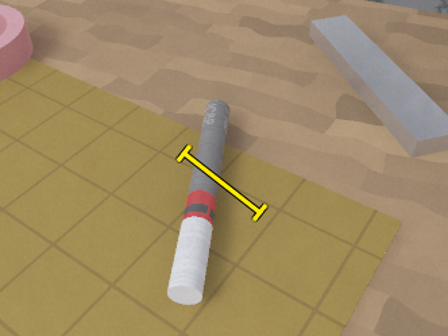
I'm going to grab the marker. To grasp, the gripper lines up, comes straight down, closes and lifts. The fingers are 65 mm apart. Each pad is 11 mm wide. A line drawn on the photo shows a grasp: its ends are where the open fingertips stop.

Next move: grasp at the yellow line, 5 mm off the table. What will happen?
It's held firmly, and lifts cleanly.
